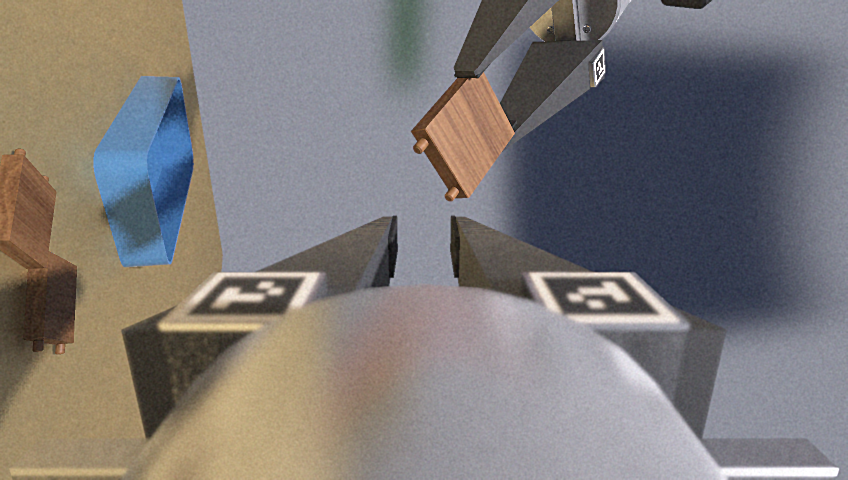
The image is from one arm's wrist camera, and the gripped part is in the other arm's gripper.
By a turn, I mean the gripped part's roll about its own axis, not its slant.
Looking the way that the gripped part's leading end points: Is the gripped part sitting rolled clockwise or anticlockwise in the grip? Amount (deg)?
clockwise, 15.5°
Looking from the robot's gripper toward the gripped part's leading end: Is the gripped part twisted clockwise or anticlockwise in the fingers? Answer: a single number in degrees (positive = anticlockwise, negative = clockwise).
-15.5
